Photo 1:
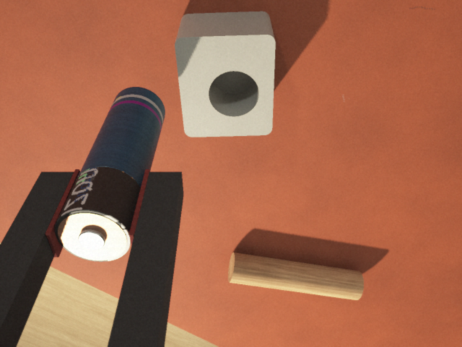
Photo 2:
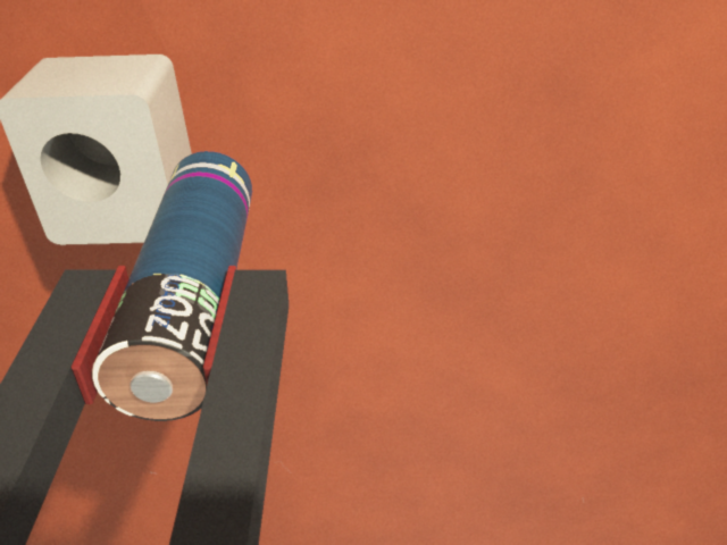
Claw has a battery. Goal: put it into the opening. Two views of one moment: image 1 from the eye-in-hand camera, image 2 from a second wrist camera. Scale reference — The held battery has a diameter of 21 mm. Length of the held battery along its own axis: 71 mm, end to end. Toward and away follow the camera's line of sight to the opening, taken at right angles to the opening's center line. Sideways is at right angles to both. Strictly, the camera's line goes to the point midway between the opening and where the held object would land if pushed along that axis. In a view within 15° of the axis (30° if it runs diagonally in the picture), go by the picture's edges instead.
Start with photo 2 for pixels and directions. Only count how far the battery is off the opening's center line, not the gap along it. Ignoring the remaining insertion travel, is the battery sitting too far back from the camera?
No.

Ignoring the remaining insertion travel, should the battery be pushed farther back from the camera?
Yes.

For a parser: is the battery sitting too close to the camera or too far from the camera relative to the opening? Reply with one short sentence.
It is too close to the camera.

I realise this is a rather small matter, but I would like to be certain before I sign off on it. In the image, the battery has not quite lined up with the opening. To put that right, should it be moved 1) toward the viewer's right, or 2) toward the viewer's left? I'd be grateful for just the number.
2

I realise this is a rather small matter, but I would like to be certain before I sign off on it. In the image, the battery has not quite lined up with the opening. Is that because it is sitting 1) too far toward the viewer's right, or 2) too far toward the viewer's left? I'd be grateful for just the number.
1

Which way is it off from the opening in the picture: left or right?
Right
